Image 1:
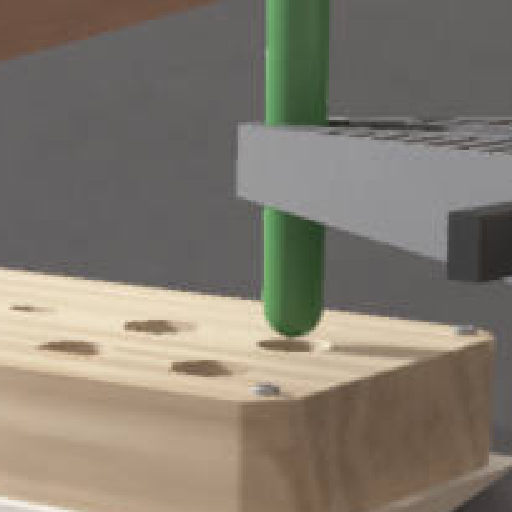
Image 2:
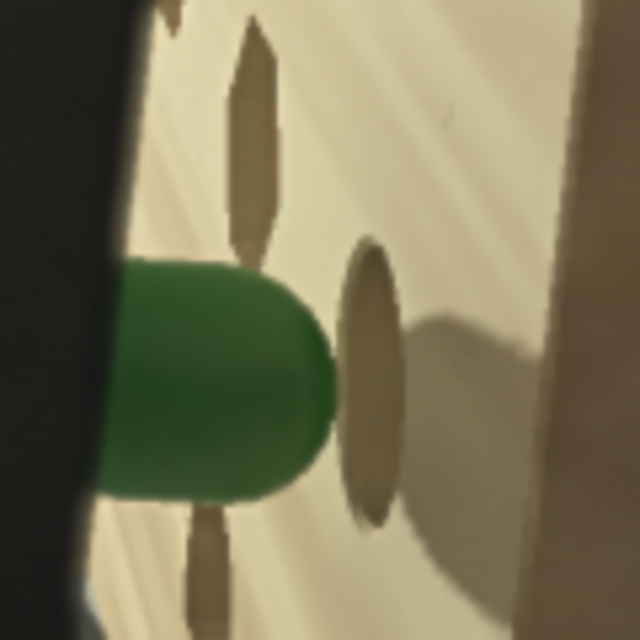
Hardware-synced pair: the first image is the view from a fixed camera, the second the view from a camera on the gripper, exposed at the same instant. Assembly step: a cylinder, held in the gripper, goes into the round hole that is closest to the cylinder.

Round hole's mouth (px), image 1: (294, 344)
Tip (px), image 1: (292, 336)
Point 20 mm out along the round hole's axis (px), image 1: (296, 222)
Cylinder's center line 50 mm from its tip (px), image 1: (298, 24)
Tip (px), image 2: (334, 389)
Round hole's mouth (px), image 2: (368, 383)
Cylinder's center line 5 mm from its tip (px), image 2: (217, 382)
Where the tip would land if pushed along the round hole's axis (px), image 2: (366, 391)
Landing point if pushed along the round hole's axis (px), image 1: (292, 345)
